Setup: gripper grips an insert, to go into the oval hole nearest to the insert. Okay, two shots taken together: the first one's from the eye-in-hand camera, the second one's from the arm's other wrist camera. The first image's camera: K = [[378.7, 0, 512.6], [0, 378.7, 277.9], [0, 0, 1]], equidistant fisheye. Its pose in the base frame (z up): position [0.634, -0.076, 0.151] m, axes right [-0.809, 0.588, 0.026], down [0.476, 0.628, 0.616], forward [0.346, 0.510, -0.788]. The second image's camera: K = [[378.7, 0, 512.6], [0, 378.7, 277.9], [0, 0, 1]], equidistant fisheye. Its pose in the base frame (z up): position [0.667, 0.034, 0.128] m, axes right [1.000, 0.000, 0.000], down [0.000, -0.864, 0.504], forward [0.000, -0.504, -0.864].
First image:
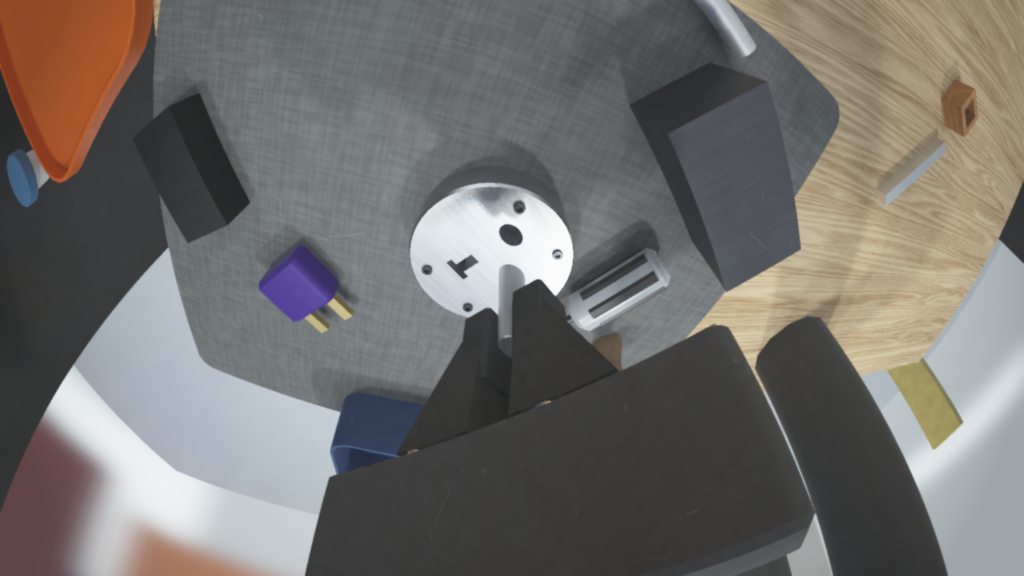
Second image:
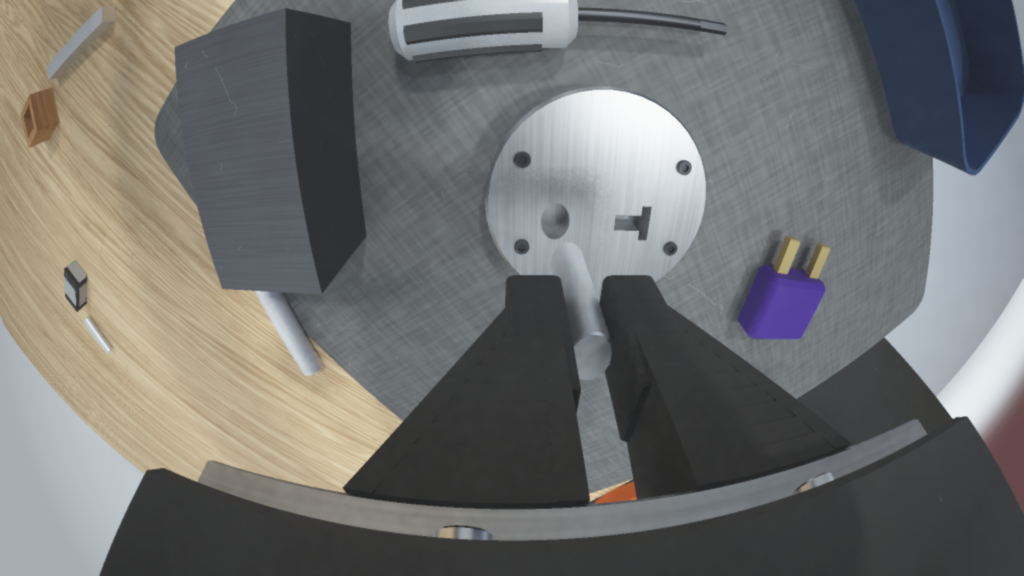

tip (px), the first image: (512, 275)
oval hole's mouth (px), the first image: (511, 235)
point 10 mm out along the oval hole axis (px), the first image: (511, 248)
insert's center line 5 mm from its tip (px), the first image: (512, 284)
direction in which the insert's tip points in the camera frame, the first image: [-0.02, -0.61, 0.79]
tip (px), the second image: (566, 262)
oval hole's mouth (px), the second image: (555, 221)
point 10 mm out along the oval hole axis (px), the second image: (558, 234)
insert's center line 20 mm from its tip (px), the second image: (578, 310)
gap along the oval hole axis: 0.0266 m
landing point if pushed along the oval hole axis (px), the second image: (555, 221)
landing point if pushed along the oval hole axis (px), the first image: (510, 235)
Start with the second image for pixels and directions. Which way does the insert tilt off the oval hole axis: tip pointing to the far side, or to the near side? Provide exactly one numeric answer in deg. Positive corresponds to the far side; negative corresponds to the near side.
-0.4
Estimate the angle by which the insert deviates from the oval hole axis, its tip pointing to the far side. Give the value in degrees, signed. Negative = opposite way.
-0.4
